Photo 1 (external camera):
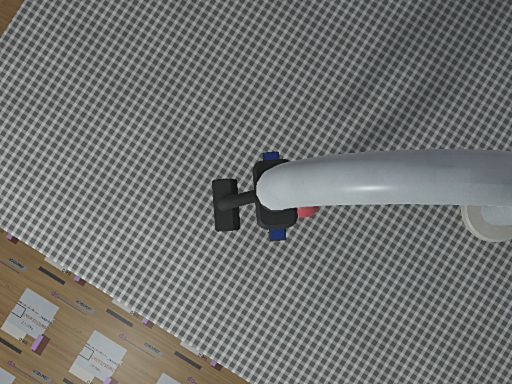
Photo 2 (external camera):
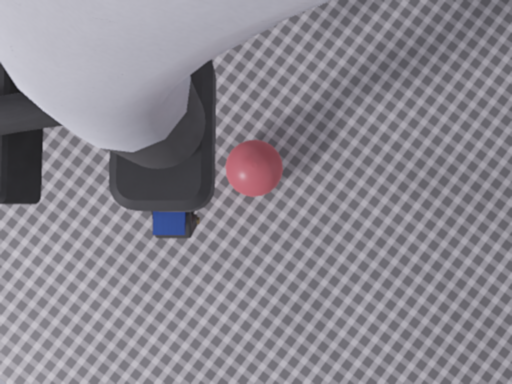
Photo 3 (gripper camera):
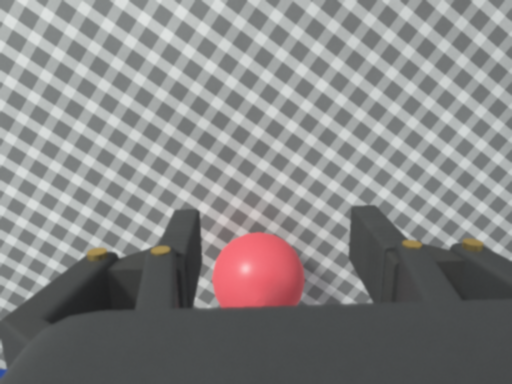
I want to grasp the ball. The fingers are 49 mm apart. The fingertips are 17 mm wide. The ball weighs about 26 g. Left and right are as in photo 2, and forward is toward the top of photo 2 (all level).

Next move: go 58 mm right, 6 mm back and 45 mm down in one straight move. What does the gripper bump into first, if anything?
Nothing
